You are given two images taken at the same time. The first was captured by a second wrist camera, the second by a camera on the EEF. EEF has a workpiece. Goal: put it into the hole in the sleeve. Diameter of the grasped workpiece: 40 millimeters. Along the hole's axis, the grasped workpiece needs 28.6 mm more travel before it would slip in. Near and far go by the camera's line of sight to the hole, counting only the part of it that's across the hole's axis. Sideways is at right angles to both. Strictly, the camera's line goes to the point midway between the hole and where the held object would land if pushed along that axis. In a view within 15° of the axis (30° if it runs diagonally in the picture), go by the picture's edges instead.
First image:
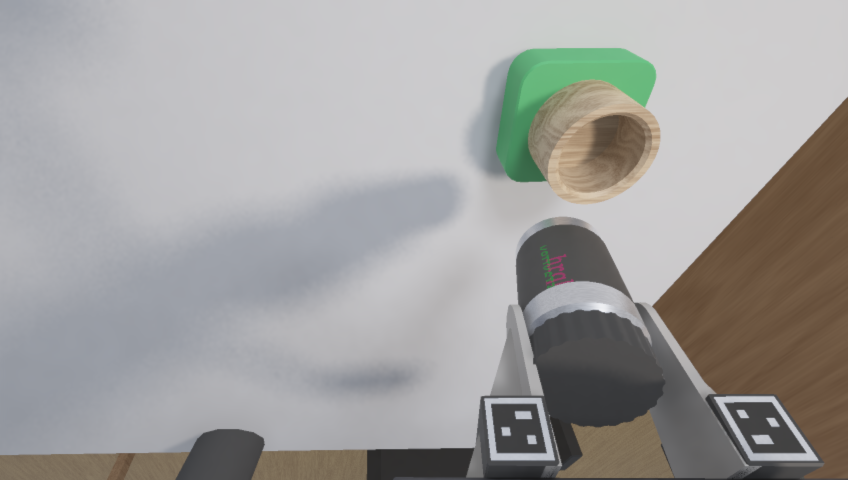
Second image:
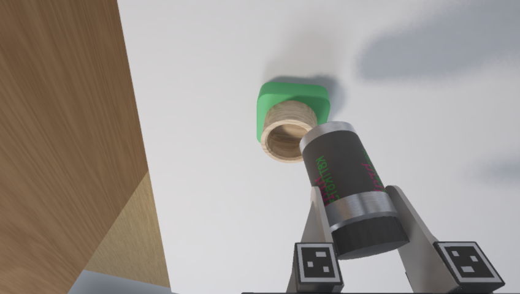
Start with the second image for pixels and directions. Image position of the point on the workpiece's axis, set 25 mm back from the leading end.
(337, 167)

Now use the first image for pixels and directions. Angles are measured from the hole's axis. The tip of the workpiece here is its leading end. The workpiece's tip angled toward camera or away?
away

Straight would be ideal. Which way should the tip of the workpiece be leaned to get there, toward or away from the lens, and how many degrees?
Toward the lens, 19°

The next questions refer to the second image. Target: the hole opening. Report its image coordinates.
(289, 143)

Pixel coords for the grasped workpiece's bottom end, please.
(325, 138)

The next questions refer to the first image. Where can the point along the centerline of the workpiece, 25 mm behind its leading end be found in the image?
(566, 283)

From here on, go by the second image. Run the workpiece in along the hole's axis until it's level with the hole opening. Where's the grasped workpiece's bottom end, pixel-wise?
(322, 115)

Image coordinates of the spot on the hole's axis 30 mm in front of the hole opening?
(288, 167)

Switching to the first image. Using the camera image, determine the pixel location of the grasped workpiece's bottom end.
(558, 253)

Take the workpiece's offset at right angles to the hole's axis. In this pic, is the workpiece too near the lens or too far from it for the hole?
Too far

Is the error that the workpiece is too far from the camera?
Yes

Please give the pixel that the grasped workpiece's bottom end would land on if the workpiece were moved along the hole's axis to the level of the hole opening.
(538, 216)

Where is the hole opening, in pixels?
(603, 158)
